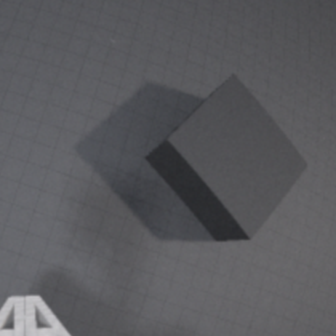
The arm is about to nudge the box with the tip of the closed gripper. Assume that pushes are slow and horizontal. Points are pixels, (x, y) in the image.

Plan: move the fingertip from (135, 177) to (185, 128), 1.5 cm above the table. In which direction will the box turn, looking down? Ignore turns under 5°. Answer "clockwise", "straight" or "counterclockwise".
clockwise
